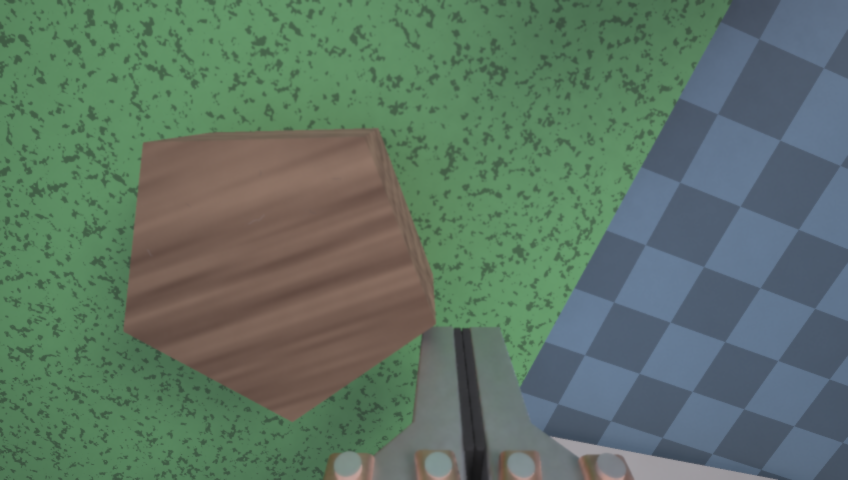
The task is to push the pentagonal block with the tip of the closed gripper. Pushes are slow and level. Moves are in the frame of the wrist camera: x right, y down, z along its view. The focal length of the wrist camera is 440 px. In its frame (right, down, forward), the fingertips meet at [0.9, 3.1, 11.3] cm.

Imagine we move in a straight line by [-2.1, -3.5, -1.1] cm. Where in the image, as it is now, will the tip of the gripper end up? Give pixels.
[374, 222]

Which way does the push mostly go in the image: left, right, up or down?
up

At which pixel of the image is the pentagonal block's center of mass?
[292, 257]

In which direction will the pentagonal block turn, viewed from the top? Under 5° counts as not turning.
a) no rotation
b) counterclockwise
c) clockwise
b
